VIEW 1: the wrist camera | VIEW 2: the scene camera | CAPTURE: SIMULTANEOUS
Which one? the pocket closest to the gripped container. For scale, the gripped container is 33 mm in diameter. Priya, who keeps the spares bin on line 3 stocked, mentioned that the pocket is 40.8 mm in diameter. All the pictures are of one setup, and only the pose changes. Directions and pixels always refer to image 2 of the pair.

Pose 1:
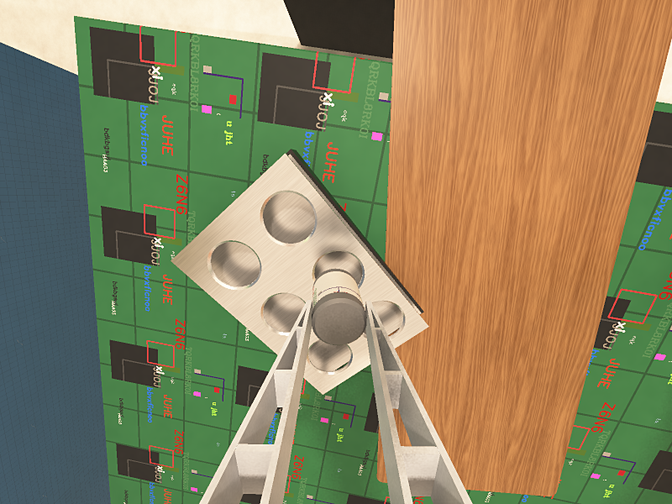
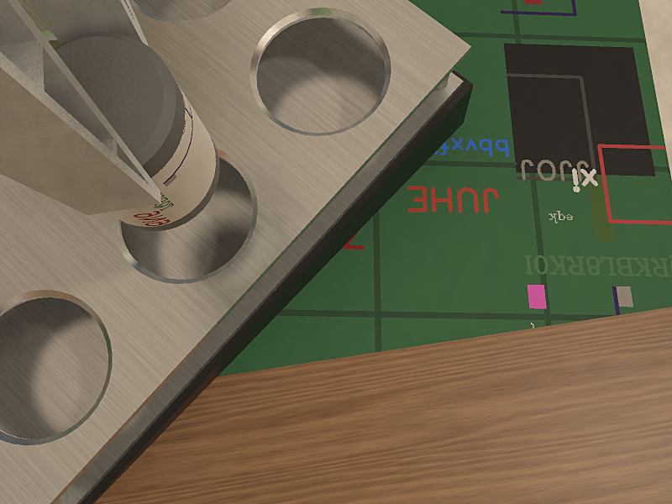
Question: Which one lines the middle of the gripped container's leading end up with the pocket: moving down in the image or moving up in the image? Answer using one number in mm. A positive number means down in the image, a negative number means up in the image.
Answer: 3
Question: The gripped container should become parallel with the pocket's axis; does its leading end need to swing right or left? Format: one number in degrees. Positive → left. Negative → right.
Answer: 0
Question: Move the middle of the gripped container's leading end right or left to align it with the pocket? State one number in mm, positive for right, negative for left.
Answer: 0
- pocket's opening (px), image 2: (184, 211)
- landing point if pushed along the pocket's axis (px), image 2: (183, 201)
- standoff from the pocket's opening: 24 mm

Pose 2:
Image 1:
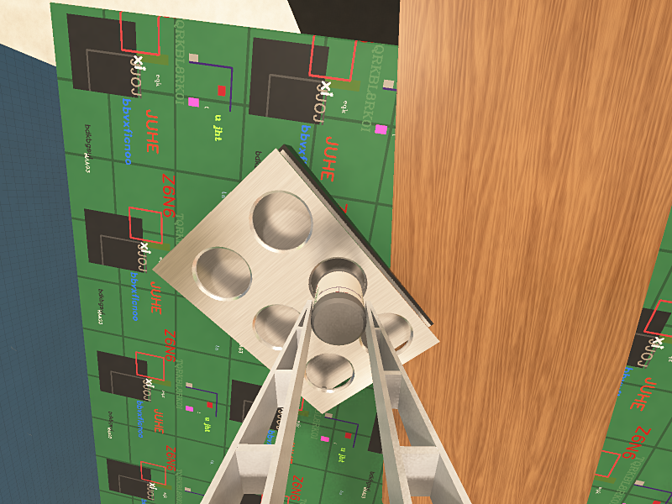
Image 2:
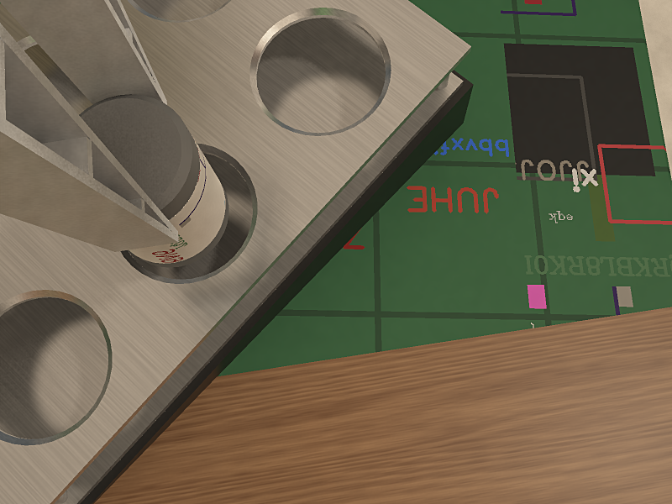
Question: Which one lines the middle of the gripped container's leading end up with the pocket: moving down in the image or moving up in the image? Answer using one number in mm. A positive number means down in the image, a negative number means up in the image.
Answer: -1
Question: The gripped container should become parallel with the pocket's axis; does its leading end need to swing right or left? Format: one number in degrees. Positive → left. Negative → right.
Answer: 0
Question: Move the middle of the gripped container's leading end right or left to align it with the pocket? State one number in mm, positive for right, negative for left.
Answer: 3
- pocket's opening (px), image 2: (184, 211)
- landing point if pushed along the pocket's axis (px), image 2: (175, 215)
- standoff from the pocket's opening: 0 mm

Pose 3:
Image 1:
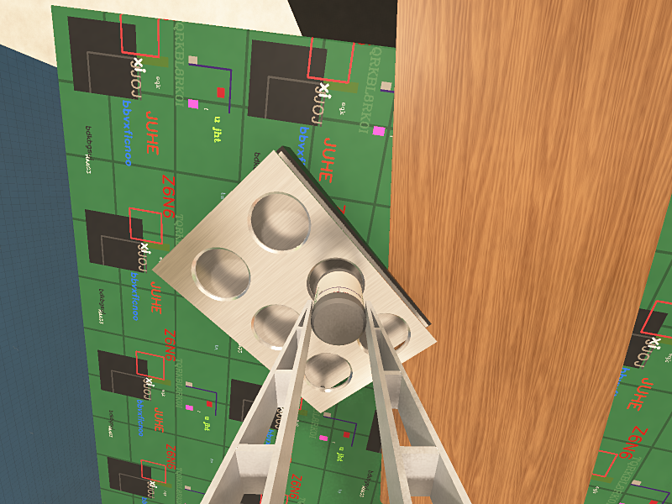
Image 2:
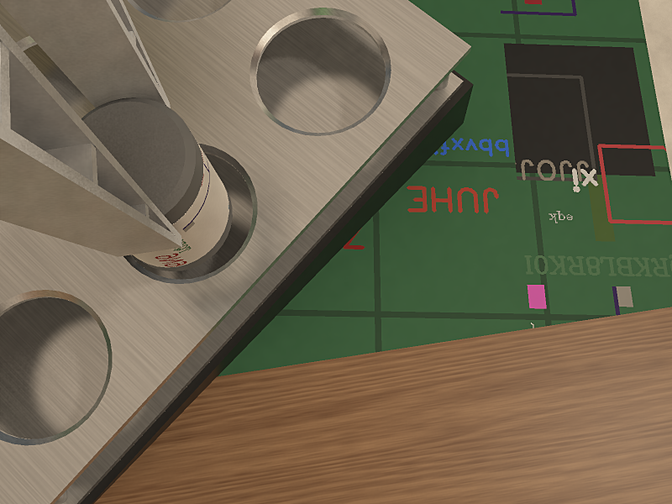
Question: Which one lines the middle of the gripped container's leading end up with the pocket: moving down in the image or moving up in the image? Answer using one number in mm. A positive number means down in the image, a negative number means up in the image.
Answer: -3
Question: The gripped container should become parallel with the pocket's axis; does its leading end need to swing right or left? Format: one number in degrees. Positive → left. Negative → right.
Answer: 0
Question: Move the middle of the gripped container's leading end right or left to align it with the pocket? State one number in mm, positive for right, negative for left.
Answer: 1
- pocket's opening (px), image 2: (184, 211)
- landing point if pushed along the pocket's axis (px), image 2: (180, 220)
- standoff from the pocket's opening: 2 mm

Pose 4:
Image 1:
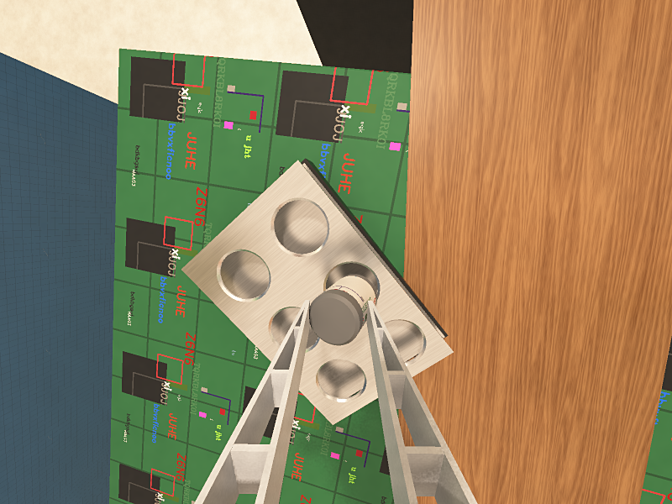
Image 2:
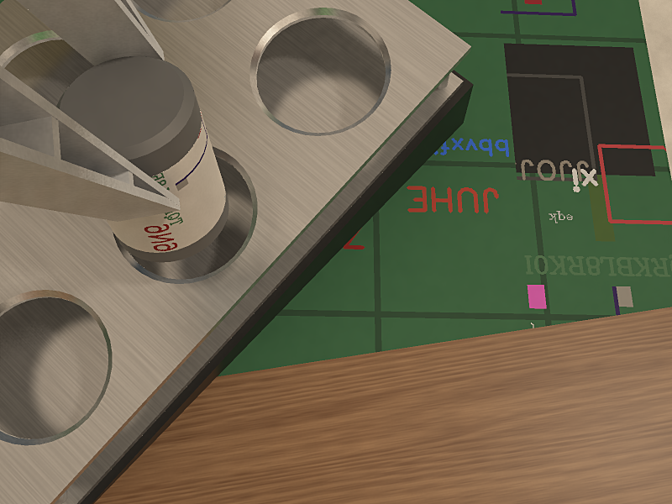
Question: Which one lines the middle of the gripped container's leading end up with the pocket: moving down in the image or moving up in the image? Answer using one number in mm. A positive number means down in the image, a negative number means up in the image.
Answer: -4
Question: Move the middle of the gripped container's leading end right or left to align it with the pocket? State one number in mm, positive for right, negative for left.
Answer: 1
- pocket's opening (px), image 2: (184, 211)
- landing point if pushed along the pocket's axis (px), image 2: (180, 224)
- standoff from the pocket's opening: 8 mm

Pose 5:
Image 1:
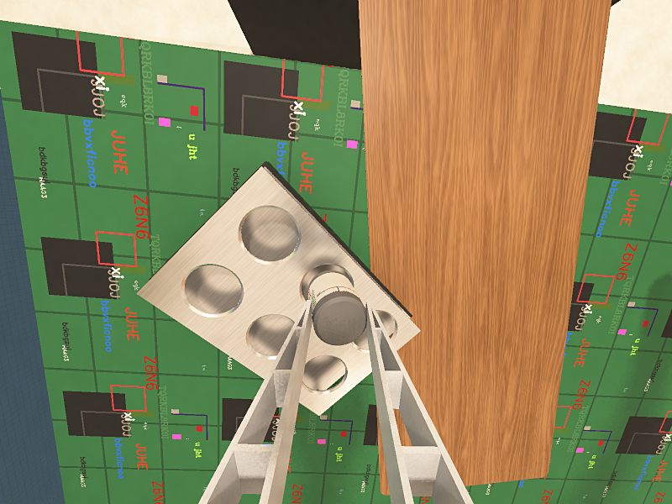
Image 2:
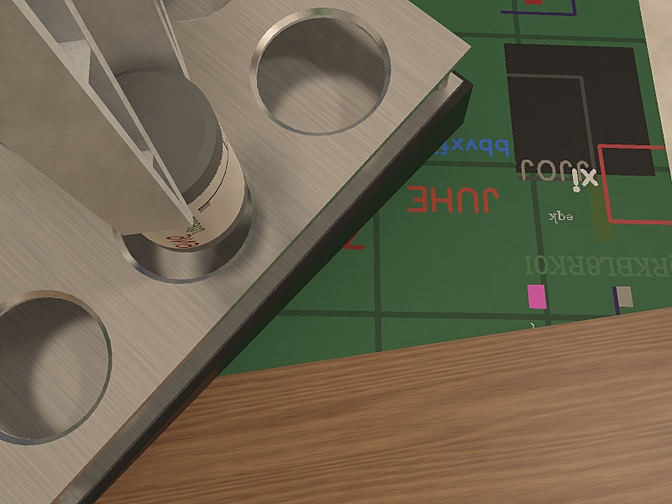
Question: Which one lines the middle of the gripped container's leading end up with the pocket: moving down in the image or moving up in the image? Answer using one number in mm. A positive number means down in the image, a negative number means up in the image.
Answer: 0
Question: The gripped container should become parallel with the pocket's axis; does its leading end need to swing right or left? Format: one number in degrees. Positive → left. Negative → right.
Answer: -1
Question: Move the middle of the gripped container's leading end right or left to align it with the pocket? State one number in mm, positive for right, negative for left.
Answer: -5
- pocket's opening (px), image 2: (184, 211)
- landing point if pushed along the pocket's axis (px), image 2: (200, 210)
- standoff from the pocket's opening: 12 mm

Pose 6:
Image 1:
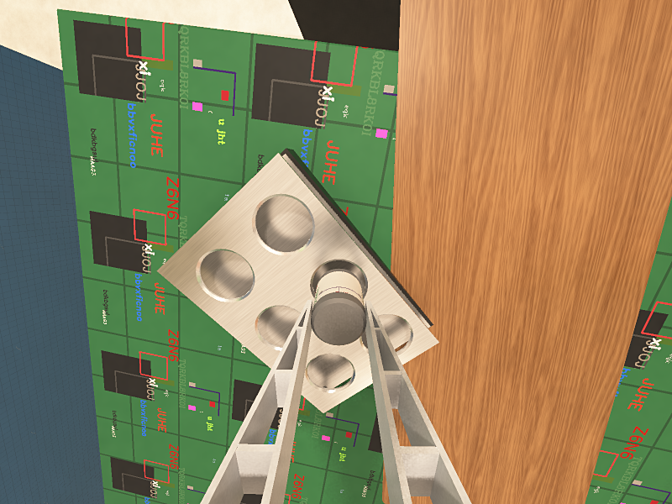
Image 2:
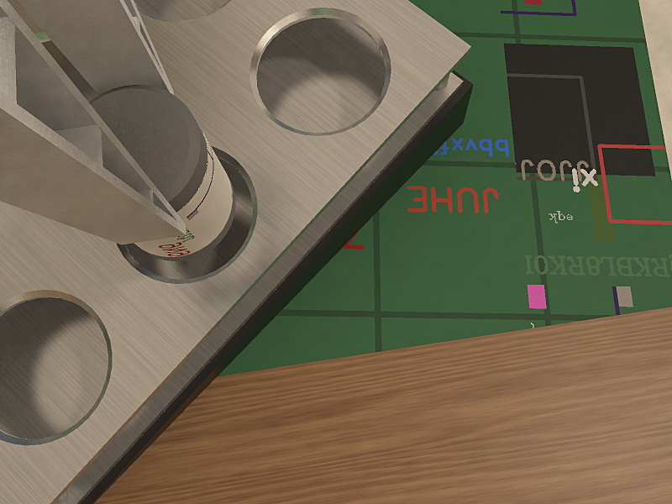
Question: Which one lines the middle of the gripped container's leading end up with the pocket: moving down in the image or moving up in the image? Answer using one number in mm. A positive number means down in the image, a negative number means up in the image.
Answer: 0
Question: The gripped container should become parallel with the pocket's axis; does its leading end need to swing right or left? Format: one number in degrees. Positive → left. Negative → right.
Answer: 0
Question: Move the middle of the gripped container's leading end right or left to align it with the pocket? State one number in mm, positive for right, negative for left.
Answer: 0
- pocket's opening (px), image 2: (184, 211)
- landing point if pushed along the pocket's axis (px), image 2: (184, 211)
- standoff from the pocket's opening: 3 mm
